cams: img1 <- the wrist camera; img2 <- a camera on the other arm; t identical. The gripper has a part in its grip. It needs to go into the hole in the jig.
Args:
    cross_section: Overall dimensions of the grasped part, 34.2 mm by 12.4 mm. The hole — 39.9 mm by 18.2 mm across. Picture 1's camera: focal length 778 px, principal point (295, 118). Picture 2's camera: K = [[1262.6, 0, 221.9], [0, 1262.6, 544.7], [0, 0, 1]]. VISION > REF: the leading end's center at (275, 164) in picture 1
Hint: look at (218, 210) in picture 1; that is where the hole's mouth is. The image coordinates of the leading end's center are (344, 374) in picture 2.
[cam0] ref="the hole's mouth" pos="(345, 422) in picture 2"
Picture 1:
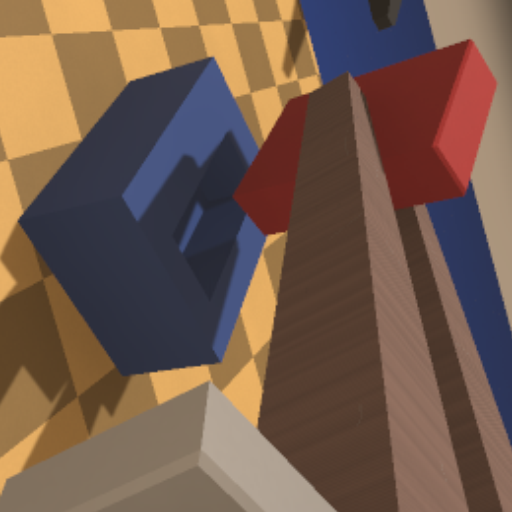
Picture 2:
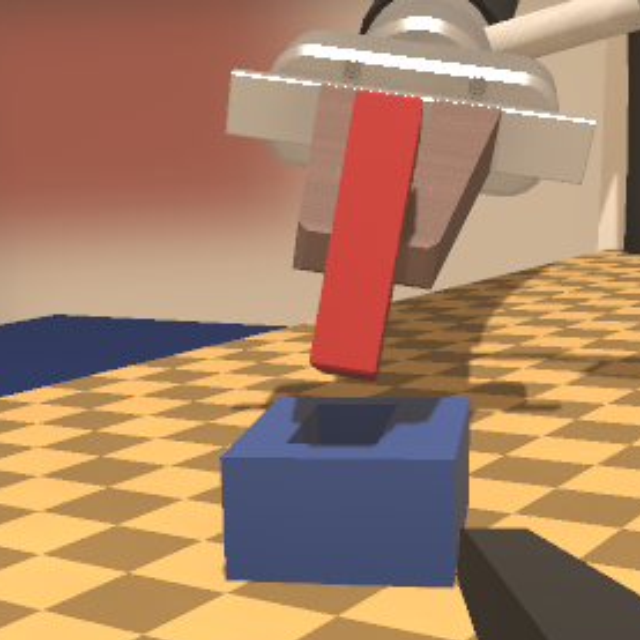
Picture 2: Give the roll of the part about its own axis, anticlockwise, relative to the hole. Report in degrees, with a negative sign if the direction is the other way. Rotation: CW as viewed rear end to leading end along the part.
4.8

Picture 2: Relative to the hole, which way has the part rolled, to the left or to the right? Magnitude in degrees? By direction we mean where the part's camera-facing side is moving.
4.8 deg right

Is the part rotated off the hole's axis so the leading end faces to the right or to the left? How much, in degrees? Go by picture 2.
11.0 deg left

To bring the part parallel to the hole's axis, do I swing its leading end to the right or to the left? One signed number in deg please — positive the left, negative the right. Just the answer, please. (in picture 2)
-11.0

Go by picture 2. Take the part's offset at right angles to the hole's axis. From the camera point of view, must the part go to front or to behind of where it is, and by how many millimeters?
To behind, 11.6 mm

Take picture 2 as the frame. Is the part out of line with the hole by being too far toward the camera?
Yes

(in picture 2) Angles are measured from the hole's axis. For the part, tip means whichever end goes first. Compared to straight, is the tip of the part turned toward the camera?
Yes

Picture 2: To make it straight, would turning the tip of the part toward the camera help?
No
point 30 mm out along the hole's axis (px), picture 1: (340, 183)
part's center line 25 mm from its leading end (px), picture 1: (362, 140)
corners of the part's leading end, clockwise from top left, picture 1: (287, 103), (312, 136), (262, 232), (233, 197)
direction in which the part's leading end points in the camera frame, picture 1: [-0.76, 0.24, 0.60]
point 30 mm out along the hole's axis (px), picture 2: (342, 278)
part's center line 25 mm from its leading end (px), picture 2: (367, 248)
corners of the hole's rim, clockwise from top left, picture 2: (317, 403), (398, 403), (377, 444), (285, 443)
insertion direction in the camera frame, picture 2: [0.05, 0.95, 0.30]
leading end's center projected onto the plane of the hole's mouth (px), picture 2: (345, 434)
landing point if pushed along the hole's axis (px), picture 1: (229, 175)
